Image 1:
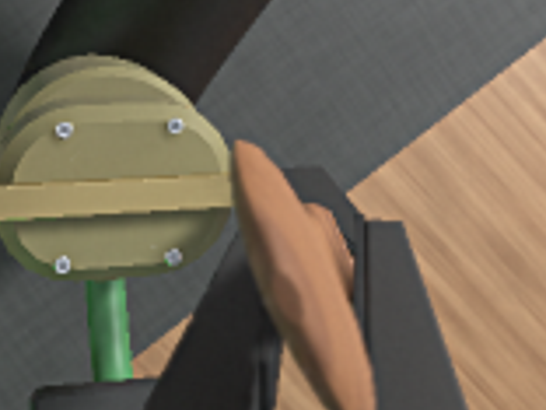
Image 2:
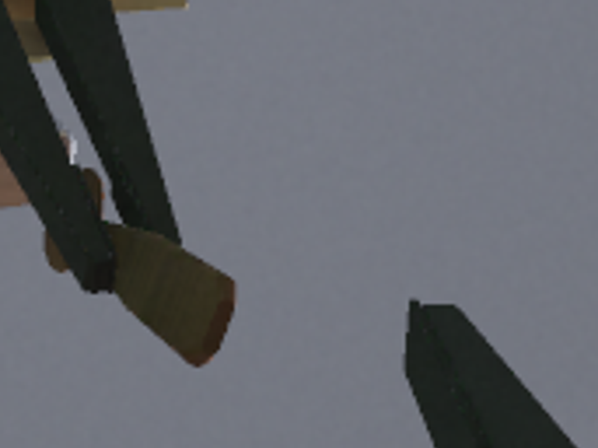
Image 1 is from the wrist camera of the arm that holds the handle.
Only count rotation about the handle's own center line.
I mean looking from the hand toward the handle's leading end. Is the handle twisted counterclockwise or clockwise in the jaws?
counterclockwise
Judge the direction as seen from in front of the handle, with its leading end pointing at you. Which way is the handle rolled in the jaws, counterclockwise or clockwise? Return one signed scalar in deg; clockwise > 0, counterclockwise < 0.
26
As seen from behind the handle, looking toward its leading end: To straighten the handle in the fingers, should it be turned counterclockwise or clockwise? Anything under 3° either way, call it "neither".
clockwise
